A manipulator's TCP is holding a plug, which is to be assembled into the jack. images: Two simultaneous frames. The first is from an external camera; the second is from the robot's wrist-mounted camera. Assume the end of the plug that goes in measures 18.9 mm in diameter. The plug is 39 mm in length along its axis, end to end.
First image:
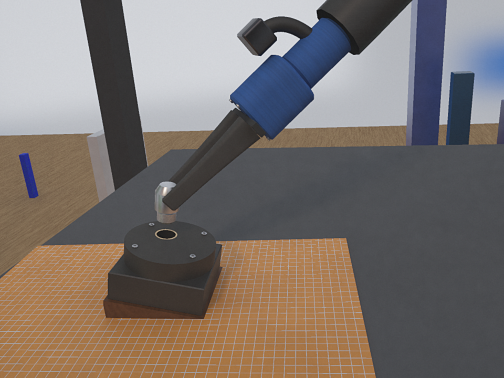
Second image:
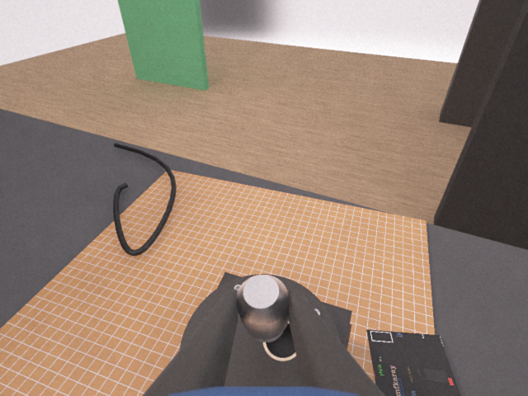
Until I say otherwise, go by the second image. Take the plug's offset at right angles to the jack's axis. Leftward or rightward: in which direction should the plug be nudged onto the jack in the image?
Rightward
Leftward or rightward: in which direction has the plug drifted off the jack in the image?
Leftward
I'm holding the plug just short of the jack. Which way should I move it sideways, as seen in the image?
Right.
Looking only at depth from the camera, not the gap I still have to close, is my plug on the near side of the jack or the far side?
It's on the far side.
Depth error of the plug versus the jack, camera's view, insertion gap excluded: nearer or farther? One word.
farther
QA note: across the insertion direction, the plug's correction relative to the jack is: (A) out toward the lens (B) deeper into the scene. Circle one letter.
A
